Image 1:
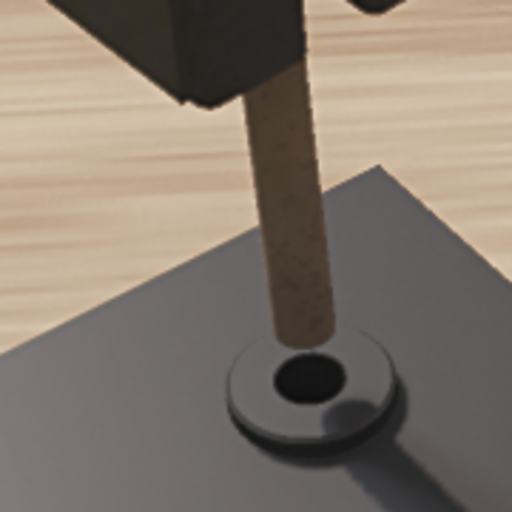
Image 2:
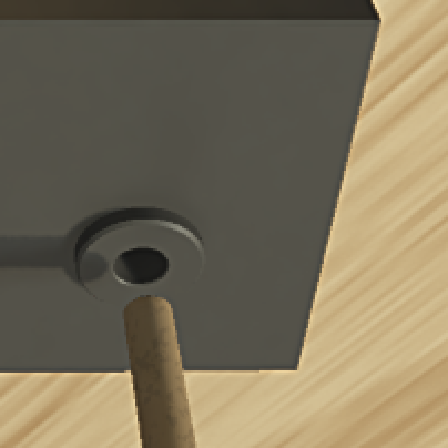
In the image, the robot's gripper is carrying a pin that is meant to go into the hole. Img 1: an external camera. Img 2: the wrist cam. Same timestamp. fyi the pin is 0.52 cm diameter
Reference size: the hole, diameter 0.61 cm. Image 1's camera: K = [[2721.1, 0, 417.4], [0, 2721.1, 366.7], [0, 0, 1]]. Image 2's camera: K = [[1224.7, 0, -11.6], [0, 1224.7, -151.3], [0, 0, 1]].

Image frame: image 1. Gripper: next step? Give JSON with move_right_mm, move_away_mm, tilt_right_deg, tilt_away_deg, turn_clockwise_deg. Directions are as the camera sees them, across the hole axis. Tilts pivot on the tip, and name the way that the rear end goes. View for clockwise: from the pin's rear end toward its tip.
{"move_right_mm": 0.0, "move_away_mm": 0.1, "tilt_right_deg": 0, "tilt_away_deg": 0, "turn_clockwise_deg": 0}
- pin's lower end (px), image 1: [305, 332]
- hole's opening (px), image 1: [310, 378]
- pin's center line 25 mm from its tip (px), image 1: [276, 97]
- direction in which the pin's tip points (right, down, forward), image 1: [0.06, 0.70, 0.71]
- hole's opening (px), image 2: [140, 267]
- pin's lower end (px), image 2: [146, 308]
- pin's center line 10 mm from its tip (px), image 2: [160, 391]
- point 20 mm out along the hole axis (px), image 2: [167, 435]
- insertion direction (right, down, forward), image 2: [-0.02, -0.52, 0.85]
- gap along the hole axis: 5 mm
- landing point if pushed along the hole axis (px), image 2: [140, 266]
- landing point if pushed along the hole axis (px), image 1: [310, 379]
